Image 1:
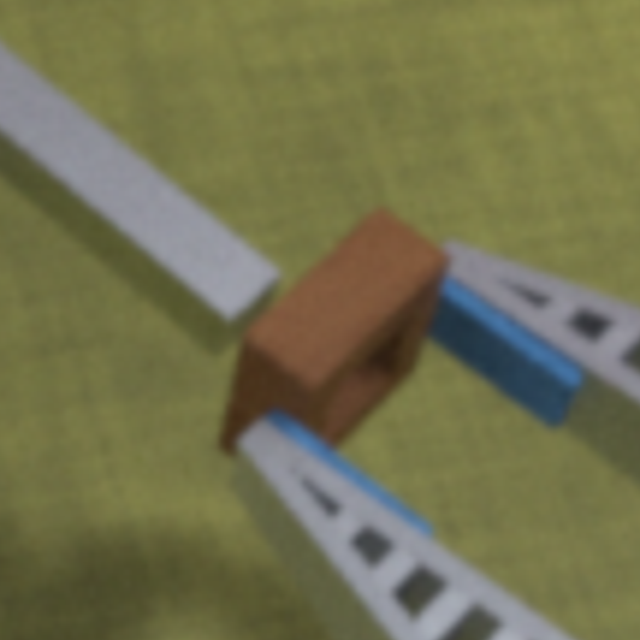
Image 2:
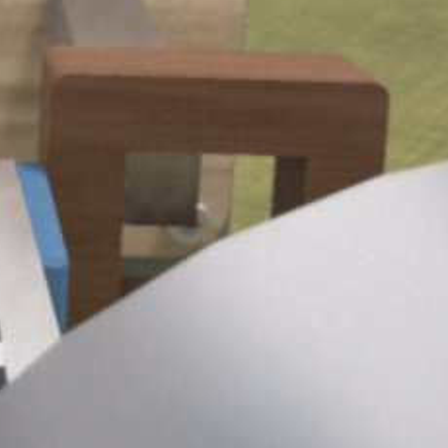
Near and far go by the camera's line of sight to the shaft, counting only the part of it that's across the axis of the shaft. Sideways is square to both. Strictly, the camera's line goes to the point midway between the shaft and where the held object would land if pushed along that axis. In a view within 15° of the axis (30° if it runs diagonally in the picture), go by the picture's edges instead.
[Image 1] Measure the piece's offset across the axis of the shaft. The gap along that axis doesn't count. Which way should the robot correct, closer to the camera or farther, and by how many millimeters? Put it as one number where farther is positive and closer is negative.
-1.6 mm

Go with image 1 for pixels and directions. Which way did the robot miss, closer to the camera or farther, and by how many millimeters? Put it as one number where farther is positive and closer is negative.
+1.6 mm

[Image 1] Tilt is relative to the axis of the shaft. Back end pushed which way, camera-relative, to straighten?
Away from the camera.

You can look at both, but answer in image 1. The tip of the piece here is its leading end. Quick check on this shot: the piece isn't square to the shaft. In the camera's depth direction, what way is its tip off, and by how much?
Away from the camera, 3°

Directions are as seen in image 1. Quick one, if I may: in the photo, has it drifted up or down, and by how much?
Up, 2.6 mm

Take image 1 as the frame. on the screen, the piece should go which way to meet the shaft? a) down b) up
a

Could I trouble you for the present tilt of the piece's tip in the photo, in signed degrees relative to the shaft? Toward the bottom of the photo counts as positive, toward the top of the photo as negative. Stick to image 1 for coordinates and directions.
+3°
